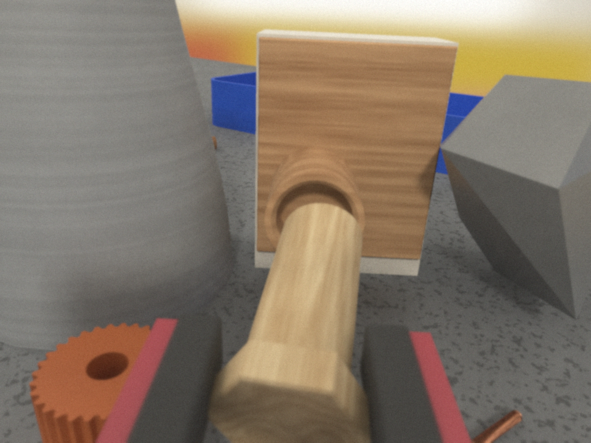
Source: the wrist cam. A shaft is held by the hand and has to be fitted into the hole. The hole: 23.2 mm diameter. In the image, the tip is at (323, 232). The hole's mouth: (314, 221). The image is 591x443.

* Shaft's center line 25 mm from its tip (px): (310, 297)
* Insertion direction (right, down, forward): [0.03, -0.42, 0.91]
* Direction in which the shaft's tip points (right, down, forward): [0.17, -0.59, 0.79]
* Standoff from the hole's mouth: 9.5 mm
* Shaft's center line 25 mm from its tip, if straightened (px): (325, 280)
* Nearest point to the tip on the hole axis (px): (314, 235)
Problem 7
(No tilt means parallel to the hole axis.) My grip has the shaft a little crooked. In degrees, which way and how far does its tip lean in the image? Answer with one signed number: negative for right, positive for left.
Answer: -9°
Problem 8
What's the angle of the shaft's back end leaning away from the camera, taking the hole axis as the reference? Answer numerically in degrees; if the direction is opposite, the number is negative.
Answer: 12
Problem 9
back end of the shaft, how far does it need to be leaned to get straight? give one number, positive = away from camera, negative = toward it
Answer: -12°
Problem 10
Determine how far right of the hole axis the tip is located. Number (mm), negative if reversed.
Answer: 2.3
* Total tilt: 15 degrees
